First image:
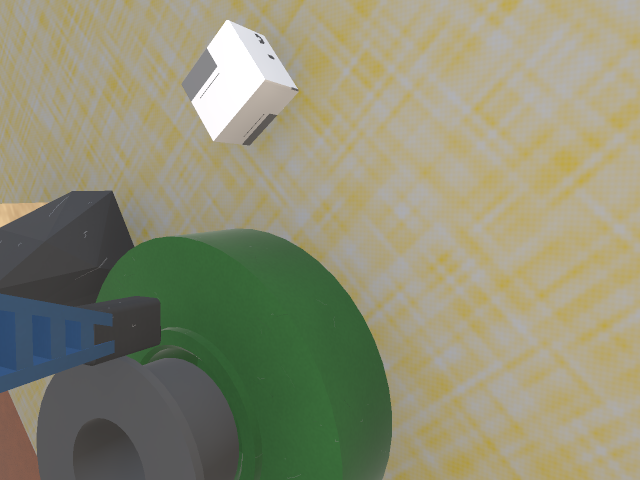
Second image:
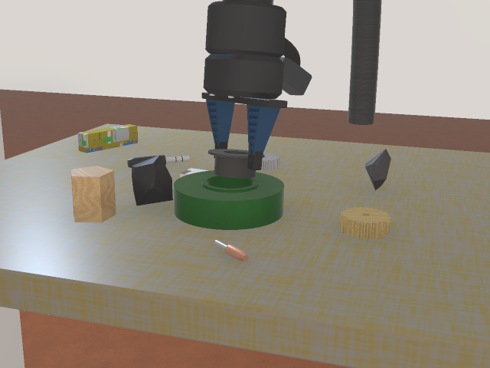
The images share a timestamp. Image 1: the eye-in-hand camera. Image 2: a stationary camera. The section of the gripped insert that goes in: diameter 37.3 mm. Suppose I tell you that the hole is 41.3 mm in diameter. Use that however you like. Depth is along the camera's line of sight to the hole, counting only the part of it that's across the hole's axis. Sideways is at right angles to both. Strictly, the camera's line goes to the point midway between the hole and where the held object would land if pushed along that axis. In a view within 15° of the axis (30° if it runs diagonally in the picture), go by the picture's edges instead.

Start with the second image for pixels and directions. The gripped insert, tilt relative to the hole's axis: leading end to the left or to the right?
left
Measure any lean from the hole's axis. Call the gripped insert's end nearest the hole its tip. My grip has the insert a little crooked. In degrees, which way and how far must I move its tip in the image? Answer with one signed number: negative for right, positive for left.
-3°
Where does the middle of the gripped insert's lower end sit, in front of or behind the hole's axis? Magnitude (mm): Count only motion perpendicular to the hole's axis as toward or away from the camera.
behind, 4.5 mm
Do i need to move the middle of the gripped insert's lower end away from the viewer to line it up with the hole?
no
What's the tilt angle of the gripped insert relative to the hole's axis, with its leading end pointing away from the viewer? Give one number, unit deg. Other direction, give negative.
-7
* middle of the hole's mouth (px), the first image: [182, 425]
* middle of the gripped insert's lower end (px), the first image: [179, 432]
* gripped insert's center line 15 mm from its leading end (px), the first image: [128, 461]
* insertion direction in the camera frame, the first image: [0.55, -0.10, 0.83]
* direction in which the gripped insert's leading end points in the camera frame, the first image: [0.46, -0.03, 0.89]
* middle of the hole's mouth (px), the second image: [230, 181]
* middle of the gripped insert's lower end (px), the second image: [234, 174]
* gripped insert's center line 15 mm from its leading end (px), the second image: [235, 158]
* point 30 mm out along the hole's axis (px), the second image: [231, 148]
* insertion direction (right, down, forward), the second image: [-0.01, 0.96, 0.28]
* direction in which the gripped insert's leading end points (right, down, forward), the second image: [-0.07, 0.98, 0.16]
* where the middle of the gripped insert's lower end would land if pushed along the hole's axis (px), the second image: [234, 180]
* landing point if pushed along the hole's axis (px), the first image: [194, 422]
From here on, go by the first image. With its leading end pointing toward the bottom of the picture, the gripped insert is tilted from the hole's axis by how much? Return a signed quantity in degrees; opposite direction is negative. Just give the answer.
0
